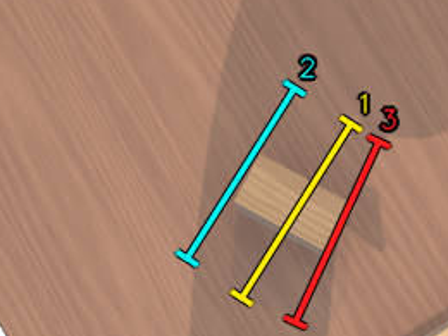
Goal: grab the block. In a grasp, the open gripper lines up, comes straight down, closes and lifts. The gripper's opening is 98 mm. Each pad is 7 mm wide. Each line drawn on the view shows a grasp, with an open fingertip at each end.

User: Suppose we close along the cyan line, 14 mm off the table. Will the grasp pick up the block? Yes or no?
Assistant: No
